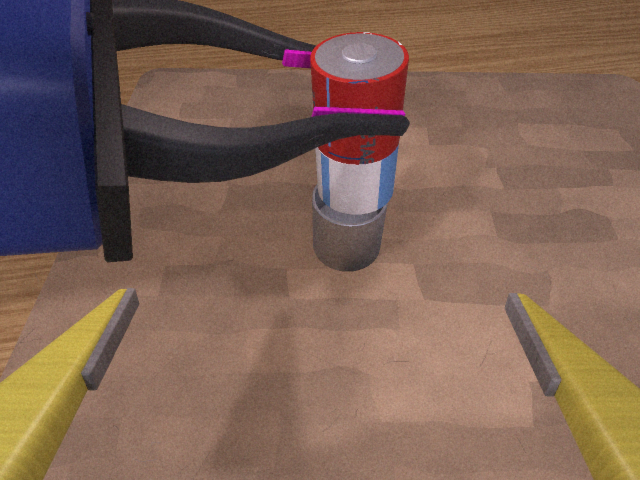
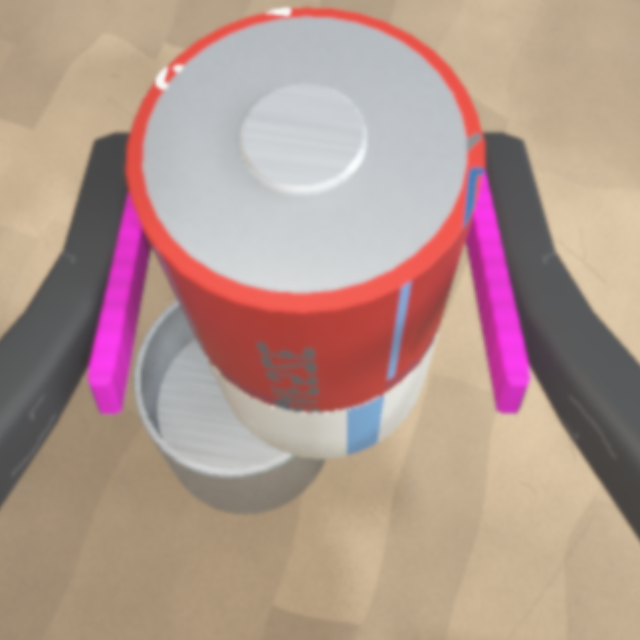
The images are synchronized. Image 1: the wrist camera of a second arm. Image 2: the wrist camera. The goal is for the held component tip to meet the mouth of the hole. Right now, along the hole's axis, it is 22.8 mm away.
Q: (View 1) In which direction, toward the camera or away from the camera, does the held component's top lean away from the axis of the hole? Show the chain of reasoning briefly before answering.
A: If it were straight, the held component would be seen about 45° from end-on
It's seen about 46° from end-on
Its top leans 46 - 45 = 1° away from the camera, so its tip points toward the camera
So: away

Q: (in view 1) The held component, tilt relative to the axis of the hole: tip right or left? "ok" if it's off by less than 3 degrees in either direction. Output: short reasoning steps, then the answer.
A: Tip at (355, 187)
50 mm back along its center line: (358, 84)
If it were straight, that would be at (363, 86)
The difference has a component of 5.6 px left
At about 2.85 px/mm, that's 5.6 / 2.85 = 2.0 mm
Its top leans asin(2.0 / 50) = 2° that way, so its tip points right
So: ok

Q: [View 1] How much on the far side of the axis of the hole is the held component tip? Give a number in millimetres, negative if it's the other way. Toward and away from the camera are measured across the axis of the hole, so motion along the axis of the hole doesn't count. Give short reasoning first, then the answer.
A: View 1: tip at (355, 187), hole at (349, 196)
View 2: tip at (321, 351), hole at (235, 371)
Let g be the gap along the axis, d the offset away from view 1's camera, and s the offset to the right in view 1
s ≈ 2.2 mm
In view 1 it looks 4.1 mm out along the axis: 0.69 g + 0.73 d - 0.01 s = 4.1
In view 2 it looks 13.8 mm across the axis (right is positive): -0.78 d + 0.63 s = 13.8
Solving: g = 22.8 mm, d = -15.9 mm
So: -15.9
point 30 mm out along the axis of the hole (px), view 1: (353, 149)
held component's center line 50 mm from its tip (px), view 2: (308, 199)
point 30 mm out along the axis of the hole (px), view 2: (219, 308)
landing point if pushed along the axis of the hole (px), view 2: (319, 394)
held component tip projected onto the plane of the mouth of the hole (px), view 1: (352, 221)

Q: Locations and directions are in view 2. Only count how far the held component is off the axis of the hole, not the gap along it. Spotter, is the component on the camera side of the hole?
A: Yes
